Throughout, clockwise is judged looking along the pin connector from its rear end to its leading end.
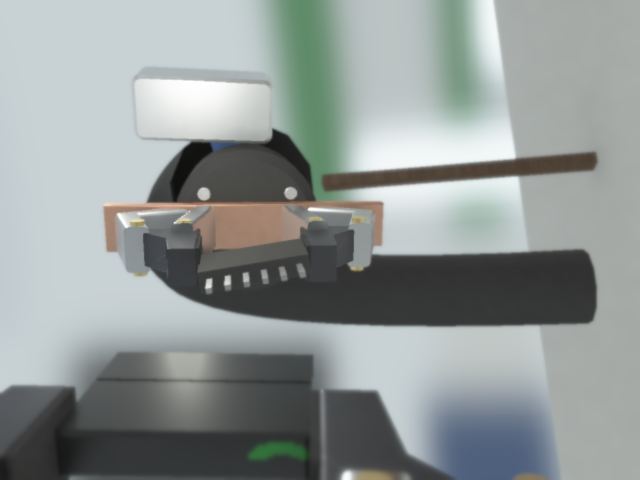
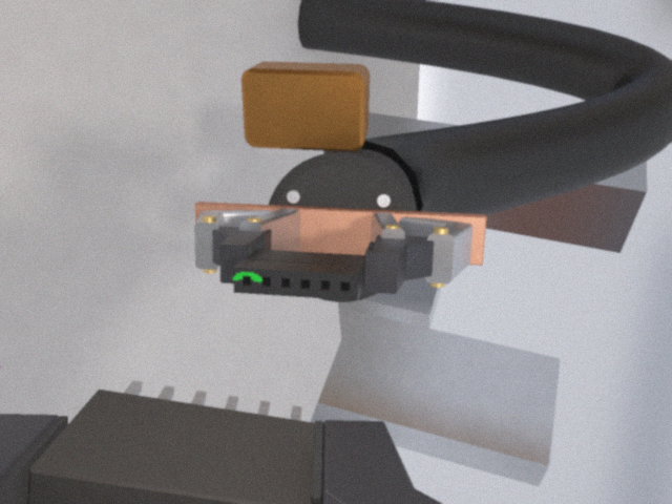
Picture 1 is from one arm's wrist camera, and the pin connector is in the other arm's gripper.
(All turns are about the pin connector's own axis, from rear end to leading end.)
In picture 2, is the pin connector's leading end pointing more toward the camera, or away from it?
Away
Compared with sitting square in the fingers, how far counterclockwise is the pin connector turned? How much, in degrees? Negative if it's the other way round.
-8
